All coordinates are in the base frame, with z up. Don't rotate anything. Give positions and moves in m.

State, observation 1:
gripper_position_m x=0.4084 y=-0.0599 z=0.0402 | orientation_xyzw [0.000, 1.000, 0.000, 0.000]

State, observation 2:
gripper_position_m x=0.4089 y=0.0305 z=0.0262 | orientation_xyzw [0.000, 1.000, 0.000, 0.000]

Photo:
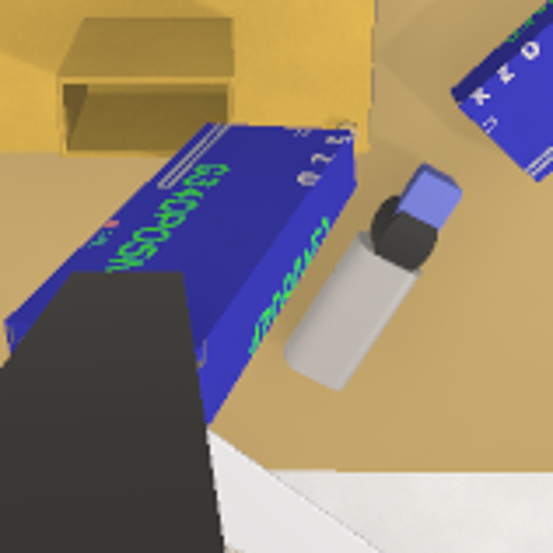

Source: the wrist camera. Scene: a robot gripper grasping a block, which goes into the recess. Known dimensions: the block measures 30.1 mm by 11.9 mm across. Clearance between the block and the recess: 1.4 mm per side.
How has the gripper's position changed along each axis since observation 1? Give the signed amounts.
x=0.0005 y=0.0904 z=-0.0140
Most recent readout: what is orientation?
[0.000, 1.000, 0.000, 0.000]
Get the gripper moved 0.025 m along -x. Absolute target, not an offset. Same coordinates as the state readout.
x=0.3839 y=0.0305 z=0.0262
